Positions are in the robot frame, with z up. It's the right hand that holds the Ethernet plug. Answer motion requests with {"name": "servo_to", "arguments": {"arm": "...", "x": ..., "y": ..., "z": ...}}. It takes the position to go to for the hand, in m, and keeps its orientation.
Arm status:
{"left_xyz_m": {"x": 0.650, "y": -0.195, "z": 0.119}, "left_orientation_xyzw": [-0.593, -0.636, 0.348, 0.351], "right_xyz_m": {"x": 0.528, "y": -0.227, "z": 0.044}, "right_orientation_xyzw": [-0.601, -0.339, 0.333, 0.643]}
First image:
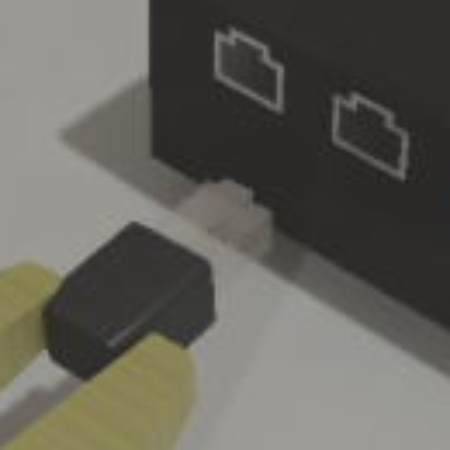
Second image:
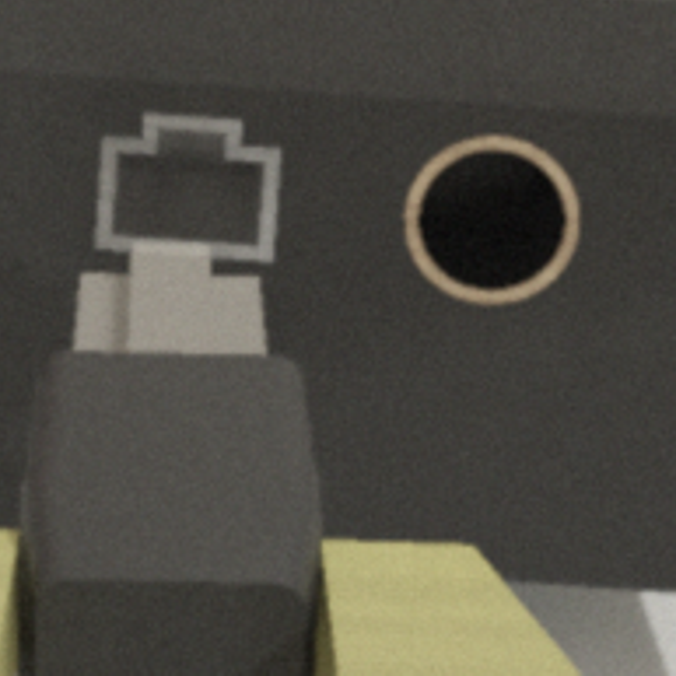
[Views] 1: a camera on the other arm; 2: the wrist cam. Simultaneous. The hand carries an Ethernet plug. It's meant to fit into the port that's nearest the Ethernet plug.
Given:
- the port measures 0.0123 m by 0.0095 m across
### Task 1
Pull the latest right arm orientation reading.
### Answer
[-0.601, -0.339, 0.333, 0.643]
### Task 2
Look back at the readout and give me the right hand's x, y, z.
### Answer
{"x": 0.528, "y": -0.227, "z": 0.044}
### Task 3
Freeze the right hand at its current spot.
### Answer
{"name": "servo_to", "arguments": {"arm": "right", "x": 0.528, "y": -0.227, "z": 0.044}}
